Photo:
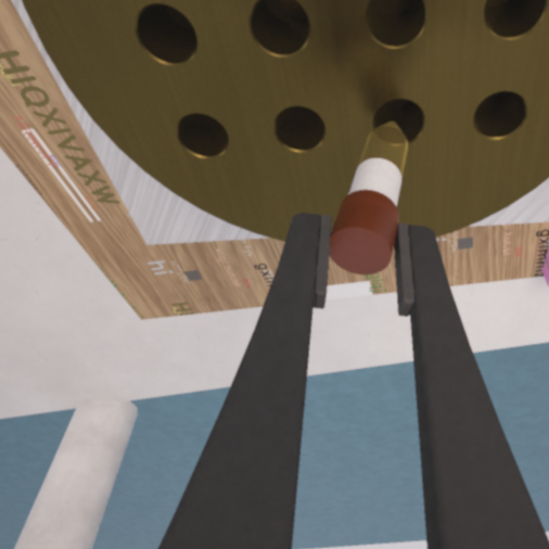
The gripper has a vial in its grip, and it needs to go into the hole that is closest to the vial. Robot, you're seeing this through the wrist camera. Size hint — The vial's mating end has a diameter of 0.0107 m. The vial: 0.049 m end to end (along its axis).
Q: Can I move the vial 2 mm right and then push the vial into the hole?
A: Not yet. Swing the vial's back end 10° right and 2° to the far side, pivoting on its tip. Then make that move, and push it straight in.
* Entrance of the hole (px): (399, 123)
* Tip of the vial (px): (392, 125)
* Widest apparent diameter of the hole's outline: 50 px
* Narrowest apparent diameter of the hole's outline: 44 px
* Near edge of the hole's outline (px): (396, 100)
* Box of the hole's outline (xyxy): [374, 99, 423, 144]
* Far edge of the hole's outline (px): (400, 144)
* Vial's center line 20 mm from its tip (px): (381, 168)
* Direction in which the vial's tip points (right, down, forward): [0.17, -0.70, 0.70]
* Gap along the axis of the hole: 2 mm
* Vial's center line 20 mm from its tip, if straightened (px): (395, 169)
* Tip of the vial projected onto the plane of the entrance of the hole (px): (391, 122)
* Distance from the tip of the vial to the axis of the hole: 2 mm
